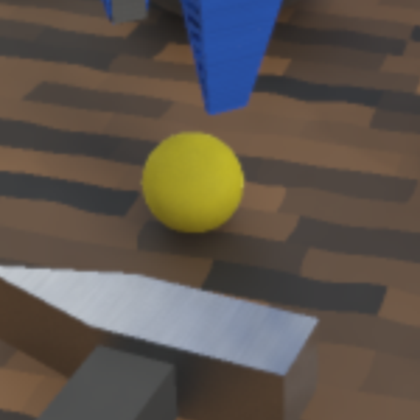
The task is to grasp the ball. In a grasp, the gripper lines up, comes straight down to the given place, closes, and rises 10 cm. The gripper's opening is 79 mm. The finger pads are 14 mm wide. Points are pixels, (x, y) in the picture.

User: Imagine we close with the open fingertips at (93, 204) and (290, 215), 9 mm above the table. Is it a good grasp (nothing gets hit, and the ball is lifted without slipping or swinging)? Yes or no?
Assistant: Yes
